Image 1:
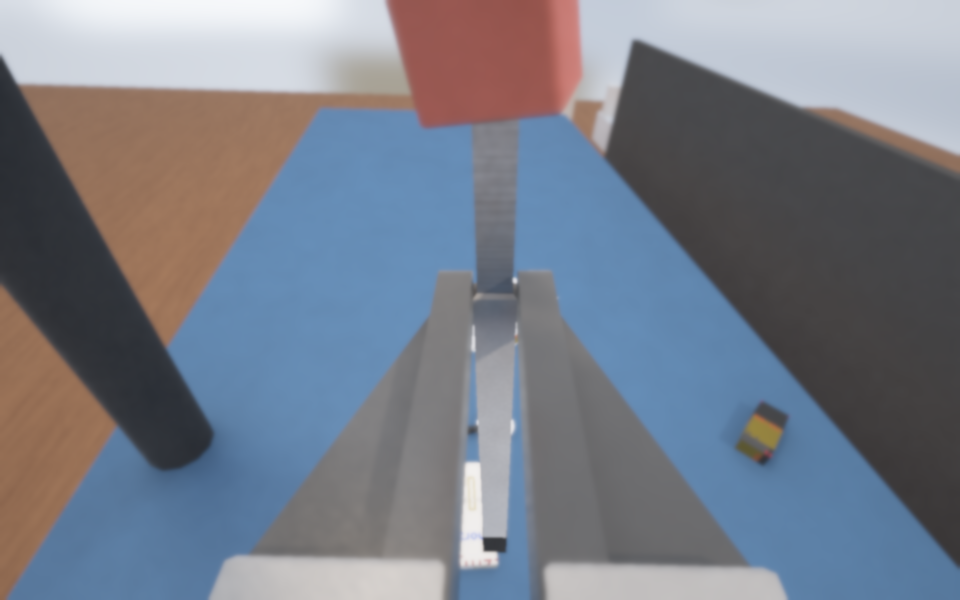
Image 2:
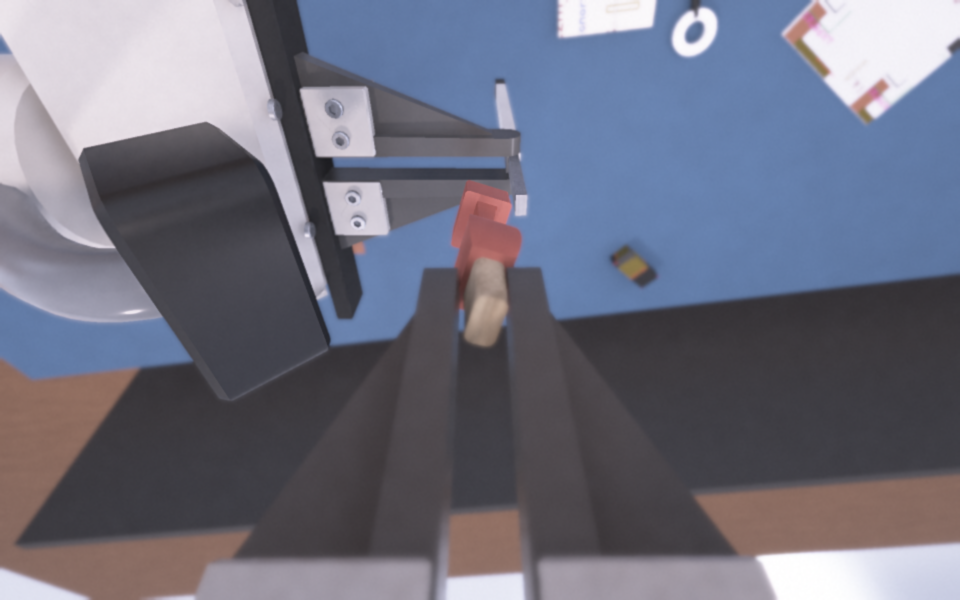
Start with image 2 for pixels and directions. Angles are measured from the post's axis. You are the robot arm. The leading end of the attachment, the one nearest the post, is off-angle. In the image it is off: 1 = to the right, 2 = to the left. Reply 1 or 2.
2

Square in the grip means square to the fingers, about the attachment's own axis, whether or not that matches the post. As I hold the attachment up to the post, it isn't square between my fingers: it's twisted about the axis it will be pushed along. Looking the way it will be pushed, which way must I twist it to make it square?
Counterclockwise

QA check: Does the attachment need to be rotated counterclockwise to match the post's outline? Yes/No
Yes

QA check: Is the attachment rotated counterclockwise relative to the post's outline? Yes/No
No

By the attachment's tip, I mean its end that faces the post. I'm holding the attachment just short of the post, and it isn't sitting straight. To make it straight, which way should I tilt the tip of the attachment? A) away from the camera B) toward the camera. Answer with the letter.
B

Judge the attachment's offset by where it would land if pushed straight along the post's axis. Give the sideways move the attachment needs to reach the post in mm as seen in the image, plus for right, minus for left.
+9.8 mm
